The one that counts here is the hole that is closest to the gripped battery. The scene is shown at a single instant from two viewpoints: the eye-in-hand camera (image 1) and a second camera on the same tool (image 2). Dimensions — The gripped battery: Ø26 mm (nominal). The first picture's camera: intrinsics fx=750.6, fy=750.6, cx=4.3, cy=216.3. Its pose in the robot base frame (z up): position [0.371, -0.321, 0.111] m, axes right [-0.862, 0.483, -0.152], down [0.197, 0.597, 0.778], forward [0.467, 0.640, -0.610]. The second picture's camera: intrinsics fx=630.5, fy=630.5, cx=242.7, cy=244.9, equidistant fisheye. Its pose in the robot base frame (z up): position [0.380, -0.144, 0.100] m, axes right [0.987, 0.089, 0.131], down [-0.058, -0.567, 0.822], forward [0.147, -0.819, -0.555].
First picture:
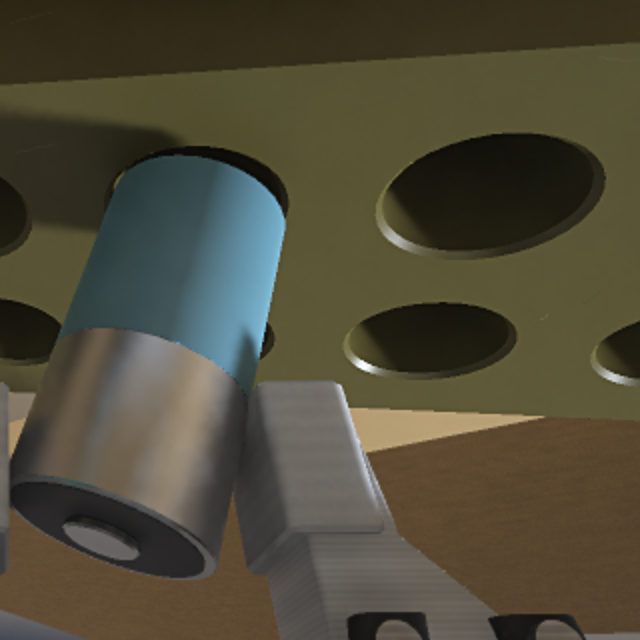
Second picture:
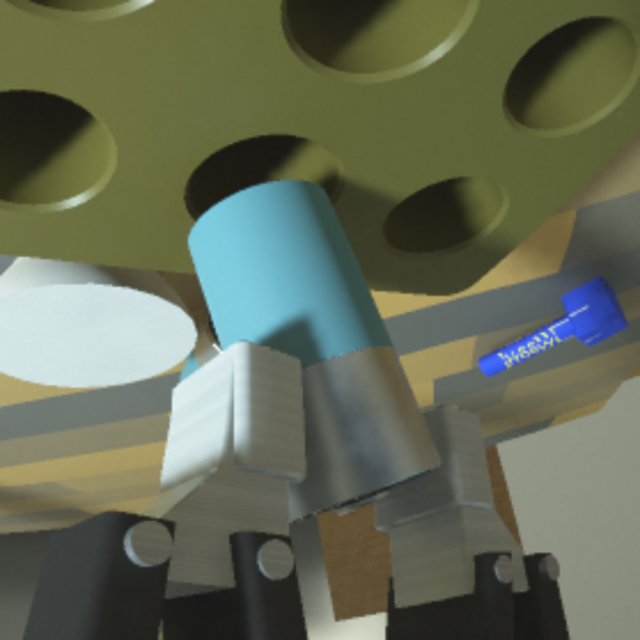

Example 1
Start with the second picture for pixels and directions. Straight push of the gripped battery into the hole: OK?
Not yet. Tilt the gripped battery's rear end 10° left and 8° closer to the camera, pivoting on its tip. Shift the gripped battery 2.2 mm right and 2.9 mm closer to the camera. Then slide it straight in.
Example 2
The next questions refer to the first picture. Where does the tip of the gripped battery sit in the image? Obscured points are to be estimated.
[196, 214]
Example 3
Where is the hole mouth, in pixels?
[193, 208]
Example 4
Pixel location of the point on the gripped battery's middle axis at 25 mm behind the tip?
[156, 351]
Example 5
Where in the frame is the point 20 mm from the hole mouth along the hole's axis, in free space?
[193, 314]
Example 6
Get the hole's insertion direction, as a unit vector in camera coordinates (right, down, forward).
[0.15, -0.78, 0.61]
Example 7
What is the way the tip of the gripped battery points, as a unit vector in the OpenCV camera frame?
[0.36, -0.74, 0.57]
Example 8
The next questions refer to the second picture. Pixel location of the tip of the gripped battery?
[258, 222]
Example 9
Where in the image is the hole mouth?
[265, 191]
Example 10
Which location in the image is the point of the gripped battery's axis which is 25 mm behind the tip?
[308, 351]
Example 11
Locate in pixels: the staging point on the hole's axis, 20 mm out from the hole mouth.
[284, 289]
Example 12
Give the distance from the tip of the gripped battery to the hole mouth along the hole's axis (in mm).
4.2
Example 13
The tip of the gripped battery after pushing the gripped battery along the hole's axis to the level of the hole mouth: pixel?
[255, 203]
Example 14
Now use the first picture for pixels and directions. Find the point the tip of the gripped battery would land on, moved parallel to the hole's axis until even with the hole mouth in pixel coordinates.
[196, 193]
